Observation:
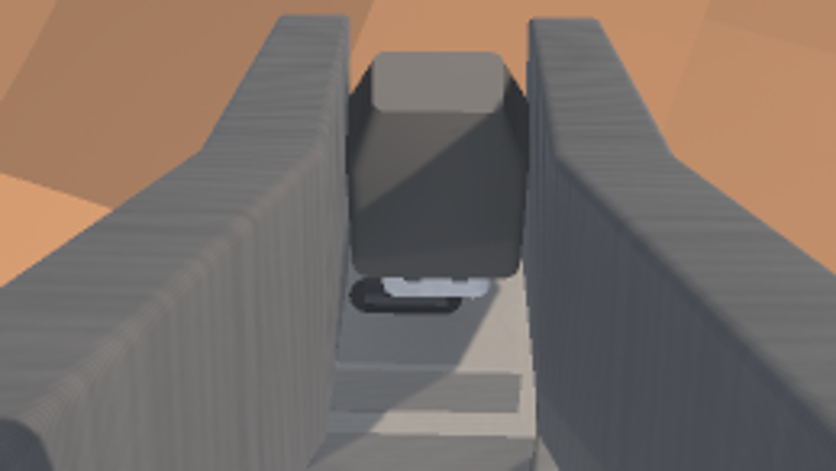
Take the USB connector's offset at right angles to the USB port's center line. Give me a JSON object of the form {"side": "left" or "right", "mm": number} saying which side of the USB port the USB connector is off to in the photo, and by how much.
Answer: {"side": "right", "mm": 2}
